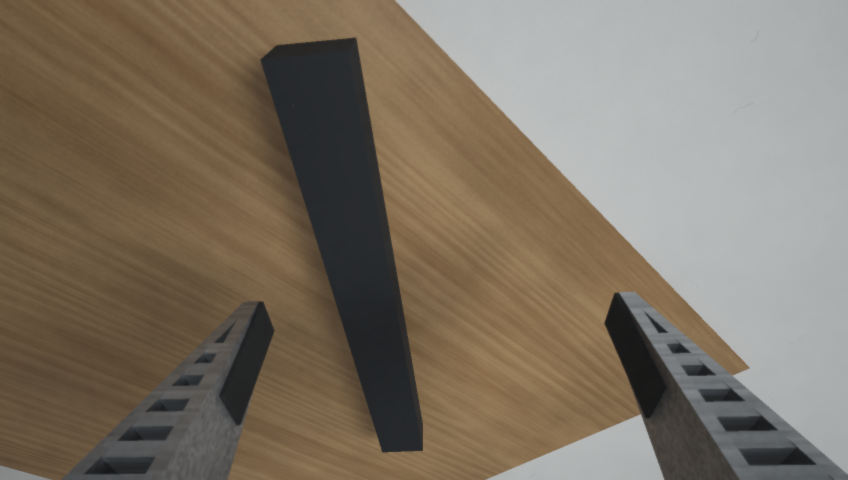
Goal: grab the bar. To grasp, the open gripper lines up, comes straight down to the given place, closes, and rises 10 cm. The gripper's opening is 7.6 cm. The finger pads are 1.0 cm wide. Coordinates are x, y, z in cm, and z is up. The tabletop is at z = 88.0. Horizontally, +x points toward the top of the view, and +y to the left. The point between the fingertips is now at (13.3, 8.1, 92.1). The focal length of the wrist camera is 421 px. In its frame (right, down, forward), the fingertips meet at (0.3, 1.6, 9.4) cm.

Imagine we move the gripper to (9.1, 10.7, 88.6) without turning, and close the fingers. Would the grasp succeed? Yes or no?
Yes

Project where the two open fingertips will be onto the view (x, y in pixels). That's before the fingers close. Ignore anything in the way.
(253, 323) and (468, 318)

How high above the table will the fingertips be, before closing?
0.6 cm
